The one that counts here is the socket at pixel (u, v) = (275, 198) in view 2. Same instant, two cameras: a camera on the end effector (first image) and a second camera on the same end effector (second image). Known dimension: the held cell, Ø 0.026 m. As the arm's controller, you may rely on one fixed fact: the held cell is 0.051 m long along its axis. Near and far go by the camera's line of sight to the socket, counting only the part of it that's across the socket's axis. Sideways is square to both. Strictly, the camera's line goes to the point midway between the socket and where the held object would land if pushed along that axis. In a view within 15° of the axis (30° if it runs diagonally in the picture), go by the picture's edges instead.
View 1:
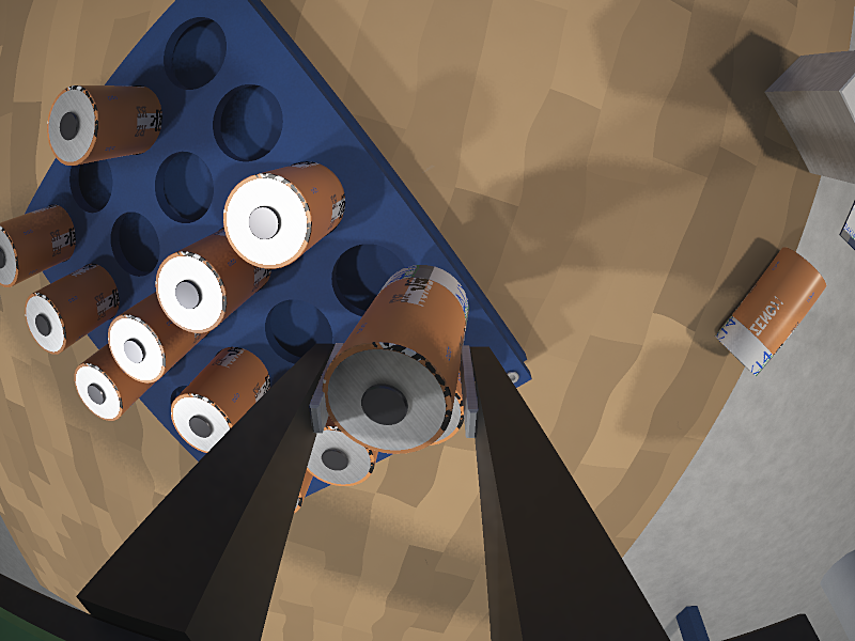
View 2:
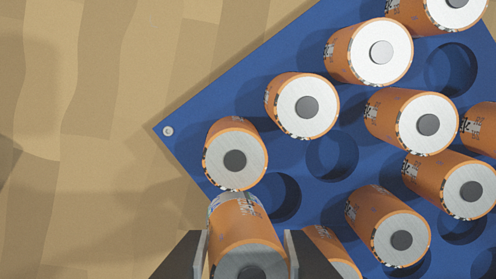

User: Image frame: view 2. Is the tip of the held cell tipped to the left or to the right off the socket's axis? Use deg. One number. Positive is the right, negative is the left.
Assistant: -4
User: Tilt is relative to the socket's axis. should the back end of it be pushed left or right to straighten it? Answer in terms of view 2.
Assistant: left
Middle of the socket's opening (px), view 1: [369, 282]
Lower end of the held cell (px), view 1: [423, 307]
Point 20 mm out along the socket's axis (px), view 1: [357, 303]
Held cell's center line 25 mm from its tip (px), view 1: [408, 346]
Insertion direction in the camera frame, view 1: [0.07, -0.40, 0.92]
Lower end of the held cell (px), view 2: [235, 218]
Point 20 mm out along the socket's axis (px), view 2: [280, 212]
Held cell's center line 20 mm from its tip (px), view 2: [240, 237]
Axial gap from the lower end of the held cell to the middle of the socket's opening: 0.0232 m
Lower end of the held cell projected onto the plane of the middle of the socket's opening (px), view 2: [234, 200]
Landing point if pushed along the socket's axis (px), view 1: [429, 282]
